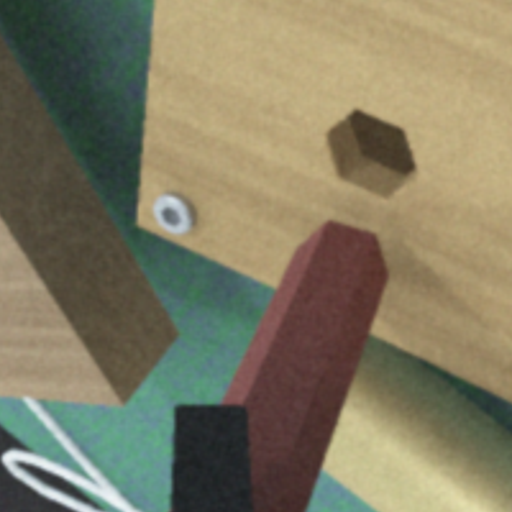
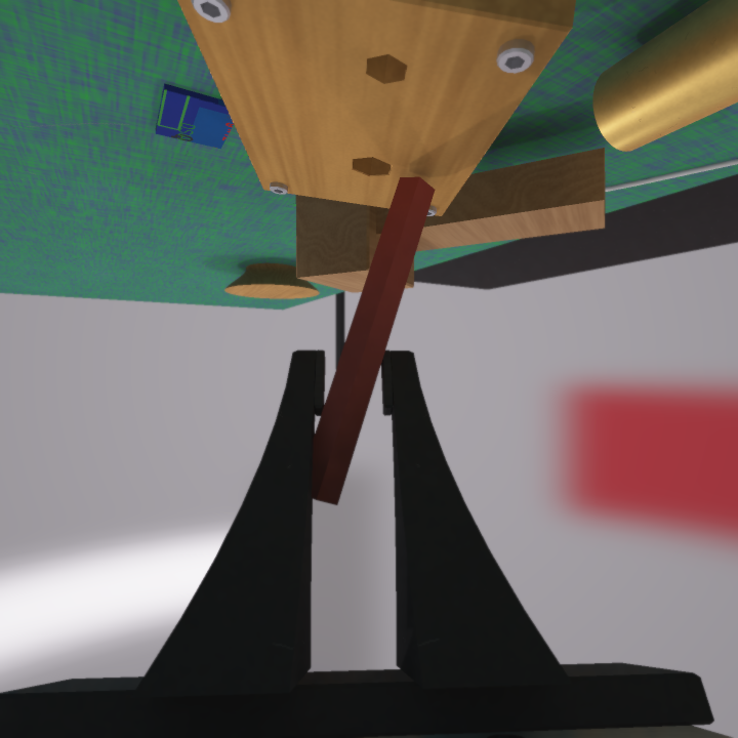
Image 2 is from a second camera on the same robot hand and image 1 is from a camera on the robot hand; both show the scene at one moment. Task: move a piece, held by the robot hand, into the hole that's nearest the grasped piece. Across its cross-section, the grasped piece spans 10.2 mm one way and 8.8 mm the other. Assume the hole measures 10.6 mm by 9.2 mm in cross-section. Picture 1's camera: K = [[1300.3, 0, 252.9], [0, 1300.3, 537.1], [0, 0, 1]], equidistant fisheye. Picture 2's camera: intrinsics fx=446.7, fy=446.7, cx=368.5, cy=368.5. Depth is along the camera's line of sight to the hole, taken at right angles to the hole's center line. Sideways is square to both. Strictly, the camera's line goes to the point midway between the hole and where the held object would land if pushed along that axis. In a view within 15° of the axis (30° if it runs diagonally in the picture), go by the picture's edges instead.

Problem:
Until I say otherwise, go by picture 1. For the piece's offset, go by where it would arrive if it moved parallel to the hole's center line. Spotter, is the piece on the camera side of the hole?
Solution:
No

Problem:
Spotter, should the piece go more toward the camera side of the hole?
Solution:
Yes

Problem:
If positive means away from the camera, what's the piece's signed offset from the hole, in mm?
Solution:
+10 mm

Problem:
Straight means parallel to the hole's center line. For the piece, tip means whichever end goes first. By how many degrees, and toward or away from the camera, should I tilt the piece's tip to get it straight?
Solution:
15 degrees, toward the camera.

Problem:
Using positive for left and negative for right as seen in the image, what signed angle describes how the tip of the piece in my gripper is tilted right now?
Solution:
8°

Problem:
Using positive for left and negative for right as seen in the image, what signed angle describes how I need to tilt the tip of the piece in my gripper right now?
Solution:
-8°
